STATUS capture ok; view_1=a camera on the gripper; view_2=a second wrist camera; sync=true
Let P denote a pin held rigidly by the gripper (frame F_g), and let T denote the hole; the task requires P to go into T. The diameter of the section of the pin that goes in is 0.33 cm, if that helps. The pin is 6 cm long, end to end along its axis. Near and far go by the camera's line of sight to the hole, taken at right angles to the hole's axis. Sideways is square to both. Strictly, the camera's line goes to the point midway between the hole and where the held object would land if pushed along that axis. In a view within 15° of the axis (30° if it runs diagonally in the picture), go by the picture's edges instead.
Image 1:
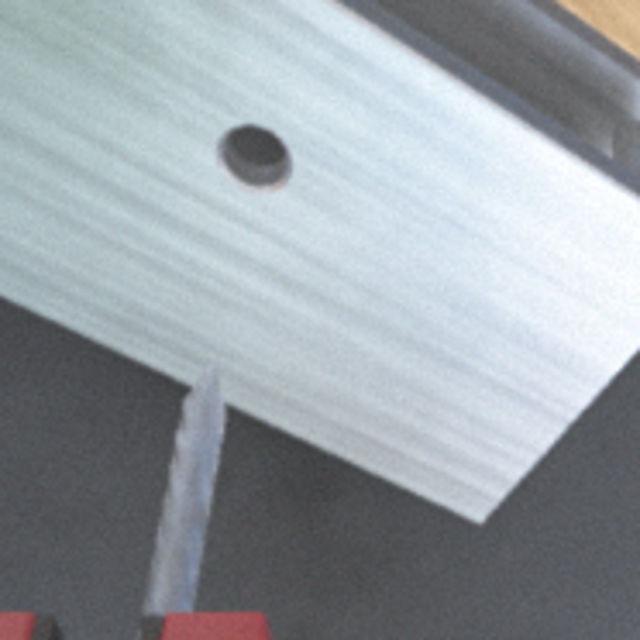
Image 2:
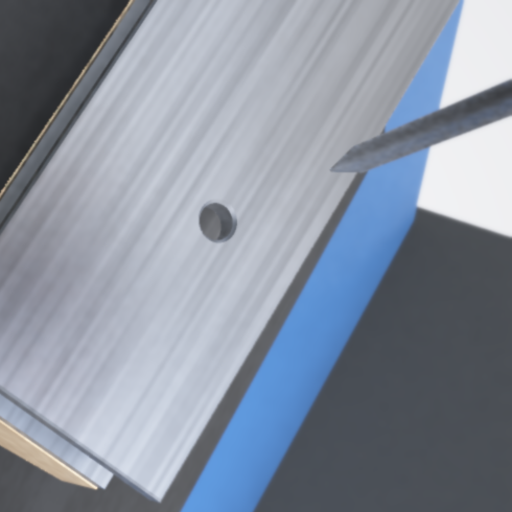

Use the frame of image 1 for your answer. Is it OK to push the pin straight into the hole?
Yes. It's lined up and straight, so slide it straight in.
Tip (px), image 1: [212, 366]
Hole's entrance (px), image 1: [254, 160]
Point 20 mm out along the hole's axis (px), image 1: [228, 304]
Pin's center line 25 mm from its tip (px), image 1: [168, 607]
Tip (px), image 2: [331, 170]
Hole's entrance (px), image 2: [217, 220]
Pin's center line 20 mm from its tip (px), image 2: [466, 115]
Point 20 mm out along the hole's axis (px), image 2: [301, 188]
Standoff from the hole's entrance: 27 mm
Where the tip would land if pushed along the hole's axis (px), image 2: [213, 216]
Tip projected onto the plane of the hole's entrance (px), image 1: [248, 167]
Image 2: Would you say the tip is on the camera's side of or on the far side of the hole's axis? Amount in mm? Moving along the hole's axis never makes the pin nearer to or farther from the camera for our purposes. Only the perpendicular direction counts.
0 mm
